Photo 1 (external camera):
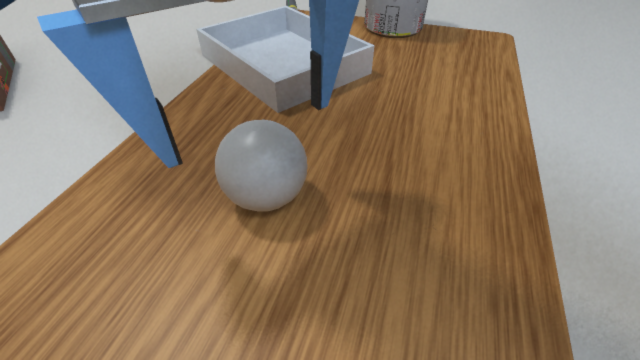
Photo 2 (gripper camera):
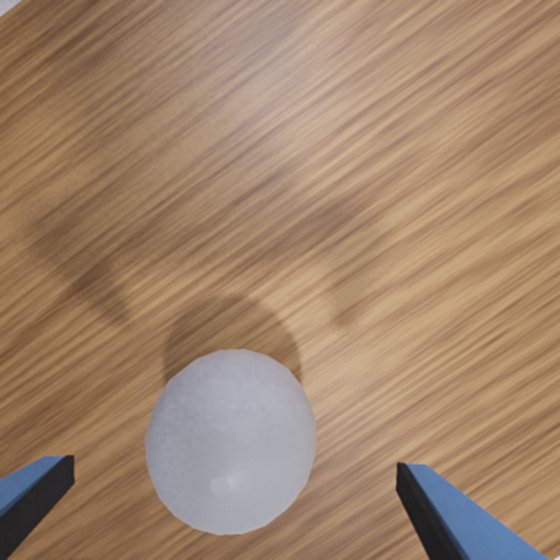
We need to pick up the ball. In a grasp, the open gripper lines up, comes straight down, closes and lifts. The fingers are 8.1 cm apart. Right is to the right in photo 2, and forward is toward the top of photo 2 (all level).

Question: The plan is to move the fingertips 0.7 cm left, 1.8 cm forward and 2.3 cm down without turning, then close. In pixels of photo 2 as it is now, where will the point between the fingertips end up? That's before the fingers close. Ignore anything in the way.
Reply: (222, 374)

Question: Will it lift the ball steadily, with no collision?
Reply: No.

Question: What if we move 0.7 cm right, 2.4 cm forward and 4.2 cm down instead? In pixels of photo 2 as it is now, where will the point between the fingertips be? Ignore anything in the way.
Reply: (269, 341)

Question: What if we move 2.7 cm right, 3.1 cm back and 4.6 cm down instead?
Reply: (320, 478)

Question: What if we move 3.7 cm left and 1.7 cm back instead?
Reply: (93, 537)
